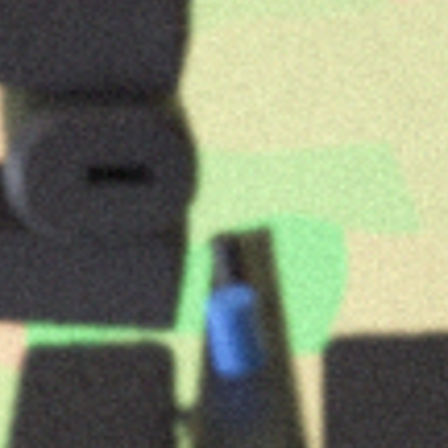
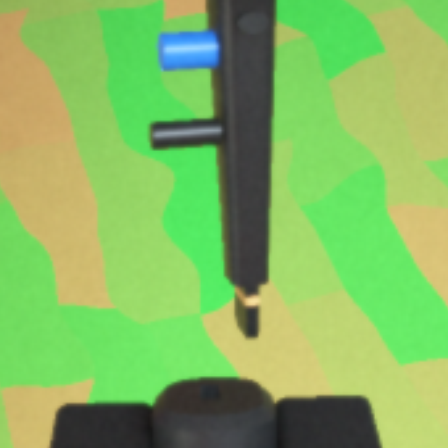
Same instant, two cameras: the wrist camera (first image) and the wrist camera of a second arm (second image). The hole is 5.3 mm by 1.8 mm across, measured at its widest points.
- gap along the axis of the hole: 3 mm
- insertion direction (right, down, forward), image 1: [-0.16, -0.52, 0.84]
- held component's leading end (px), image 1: (244, 234)
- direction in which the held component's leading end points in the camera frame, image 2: [0.02, 0.90, 0.44]
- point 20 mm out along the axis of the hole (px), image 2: (202, 176)
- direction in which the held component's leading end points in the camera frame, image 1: [-0.04, -0.52, 0.86]
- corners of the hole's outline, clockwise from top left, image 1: (85, 164), (152, 163), (152, 184), (86, 186)
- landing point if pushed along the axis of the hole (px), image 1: (238, 217)
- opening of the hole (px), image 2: (209, 391)
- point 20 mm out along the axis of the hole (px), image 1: (143, 280)
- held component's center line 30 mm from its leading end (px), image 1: (250, 411)
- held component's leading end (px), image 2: (247, 332)
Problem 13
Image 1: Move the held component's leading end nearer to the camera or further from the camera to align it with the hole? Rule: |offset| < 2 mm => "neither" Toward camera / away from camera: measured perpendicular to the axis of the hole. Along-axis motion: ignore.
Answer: nearer
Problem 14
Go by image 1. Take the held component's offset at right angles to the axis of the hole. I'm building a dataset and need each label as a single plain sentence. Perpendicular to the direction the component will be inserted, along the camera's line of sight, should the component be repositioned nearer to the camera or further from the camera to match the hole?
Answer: It should be repositioned nearer to the camera.
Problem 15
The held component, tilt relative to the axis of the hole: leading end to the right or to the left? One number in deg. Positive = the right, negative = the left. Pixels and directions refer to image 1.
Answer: 6.8
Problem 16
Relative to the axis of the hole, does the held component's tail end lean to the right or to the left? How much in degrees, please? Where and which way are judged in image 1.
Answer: left, 6.8 degrees
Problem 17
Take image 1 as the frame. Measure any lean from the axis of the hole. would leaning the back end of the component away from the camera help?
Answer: yes
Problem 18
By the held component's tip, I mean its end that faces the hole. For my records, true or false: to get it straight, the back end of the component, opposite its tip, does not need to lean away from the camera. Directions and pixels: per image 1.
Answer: False
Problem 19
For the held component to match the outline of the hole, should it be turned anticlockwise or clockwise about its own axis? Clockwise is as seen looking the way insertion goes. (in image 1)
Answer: clockwise
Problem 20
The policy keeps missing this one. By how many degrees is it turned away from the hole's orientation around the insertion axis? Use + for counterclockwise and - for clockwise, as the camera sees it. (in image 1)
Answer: 12.3°
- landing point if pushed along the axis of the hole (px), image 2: (248, 365)
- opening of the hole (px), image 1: (119, 174)
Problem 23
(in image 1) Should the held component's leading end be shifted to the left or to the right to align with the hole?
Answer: left
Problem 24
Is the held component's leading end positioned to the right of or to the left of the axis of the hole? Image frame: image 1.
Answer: right
